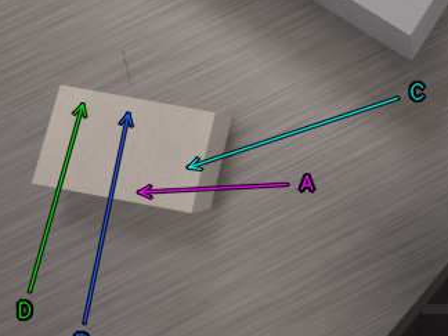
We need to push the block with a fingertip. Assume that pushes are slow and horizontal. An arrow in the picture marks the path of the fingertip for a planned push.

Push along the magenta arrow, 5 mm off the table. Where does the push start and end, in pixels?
From [287, 184] to [139, 192]

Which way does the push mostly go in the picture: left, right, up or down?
left

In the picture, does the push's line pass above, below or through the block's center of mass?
Below it

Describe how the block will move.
It slides, and turns clockwise by about 45° (seen from above).
